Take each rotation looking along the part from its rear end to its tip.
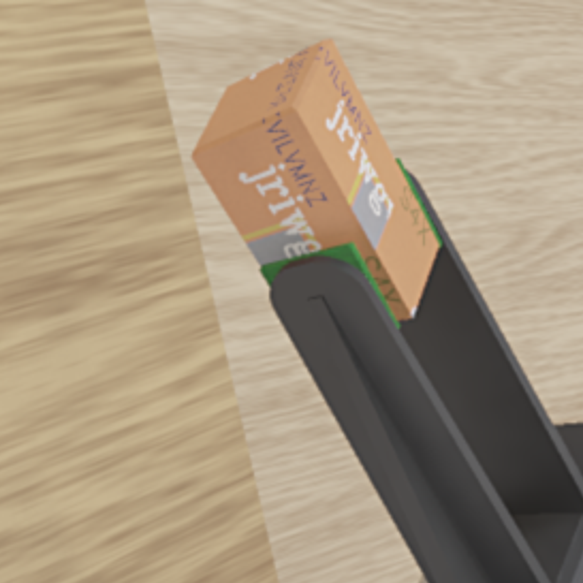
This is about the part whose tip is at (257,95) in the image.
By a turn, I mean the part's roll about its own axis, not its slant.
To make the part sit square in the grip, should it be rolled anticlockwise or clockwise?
Anticlockwise
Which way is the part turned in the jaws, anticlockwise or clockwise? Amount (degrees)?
Clockwise, 5°
